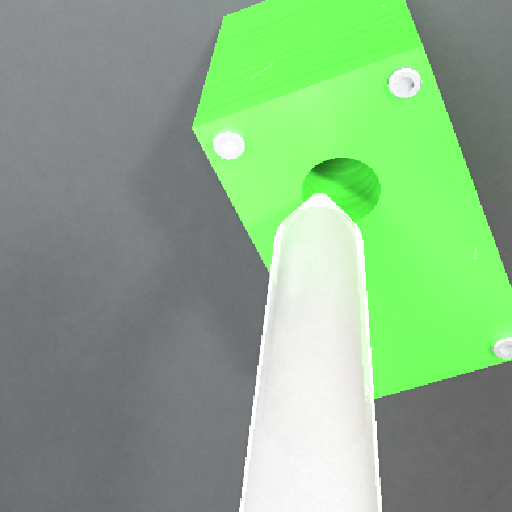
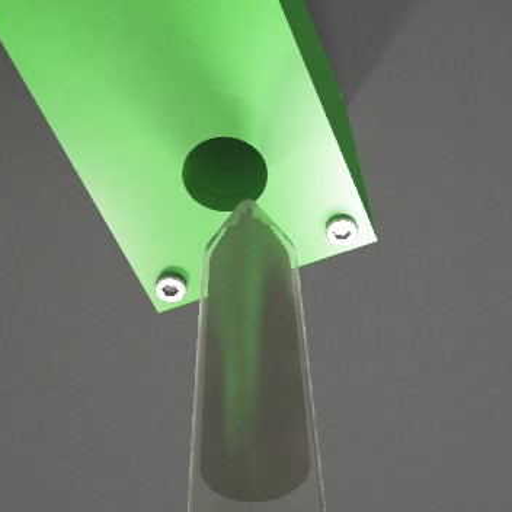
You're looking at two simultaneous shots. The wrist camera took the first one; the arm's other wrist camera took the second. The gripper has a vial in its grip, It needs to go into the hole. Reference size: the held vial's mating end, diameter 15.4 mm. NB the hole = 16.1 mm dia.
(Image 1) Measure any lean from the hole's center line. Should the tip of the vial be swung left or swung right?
It should be swung left.
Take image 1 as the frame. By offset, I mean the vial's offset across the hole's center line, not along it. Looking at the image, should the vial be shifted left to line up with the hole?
No
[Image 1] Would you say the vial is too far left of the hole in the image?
Yes
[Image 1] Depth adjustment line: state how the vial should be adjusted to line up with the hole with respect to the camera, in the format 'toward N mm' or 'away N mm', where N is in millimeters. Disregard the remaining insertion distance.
away 3.0 mm
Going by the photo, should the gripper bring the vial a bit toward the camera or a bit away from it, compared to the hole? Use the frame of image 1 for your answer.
A bit away from the camera, 3.0 mm.
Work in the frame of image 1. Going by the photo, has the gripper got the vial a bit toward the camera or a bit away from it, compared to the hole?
A bit toward the camera, 3.0 mm.
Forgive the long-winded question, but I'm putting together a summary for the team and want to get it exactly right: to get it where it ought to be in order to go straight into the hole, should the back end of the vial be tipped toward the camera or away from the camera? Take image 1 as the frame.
Away
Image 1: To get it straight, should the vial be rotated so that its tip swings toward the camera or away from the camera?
Toward the camera
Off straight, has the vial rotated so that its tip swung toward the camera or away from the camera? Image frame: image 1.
Away from the camera
